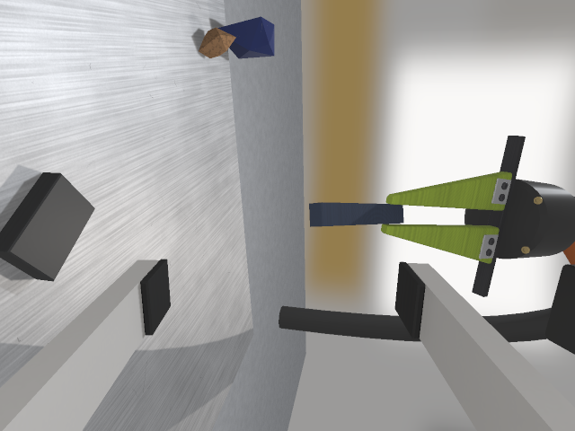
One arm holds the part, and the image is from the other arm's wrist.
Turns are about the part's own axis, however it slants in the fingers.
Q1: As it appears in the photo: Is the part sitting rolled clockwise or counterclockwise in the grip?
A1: counterclockwise

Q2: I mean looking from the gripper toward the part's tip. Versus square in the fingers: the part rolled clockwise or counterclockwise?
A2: clockwise

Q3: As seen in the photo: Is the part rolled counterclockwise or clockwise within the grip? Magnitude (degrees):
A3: 15.2 degrees counterclockwise

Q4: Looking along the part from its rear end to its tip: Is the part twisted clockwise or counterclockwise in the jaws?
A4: clockwise
